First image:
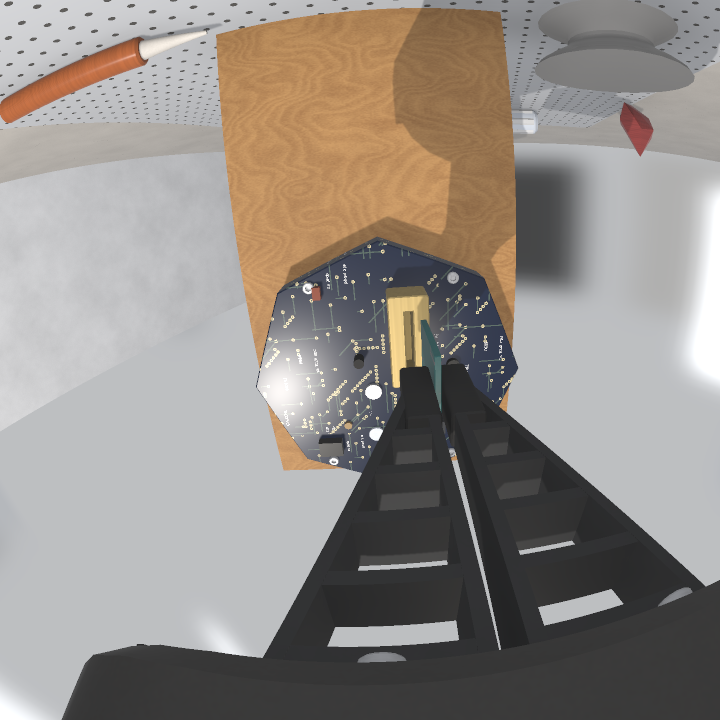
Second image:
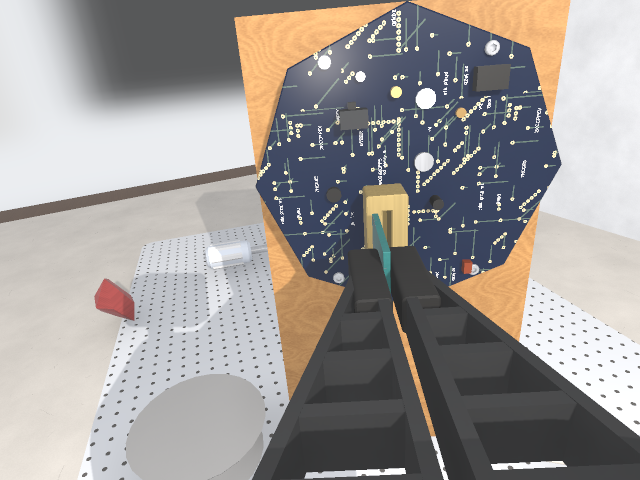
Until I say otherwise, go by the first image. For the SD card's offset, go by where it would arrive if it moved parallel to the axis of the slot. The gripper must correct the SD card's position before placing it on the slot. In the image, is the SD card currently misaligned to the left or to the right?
To the right

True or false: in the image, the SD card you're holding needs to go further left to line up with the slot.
True

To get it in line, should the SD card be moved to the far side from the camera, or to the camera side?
To the camera side, 2 mm.
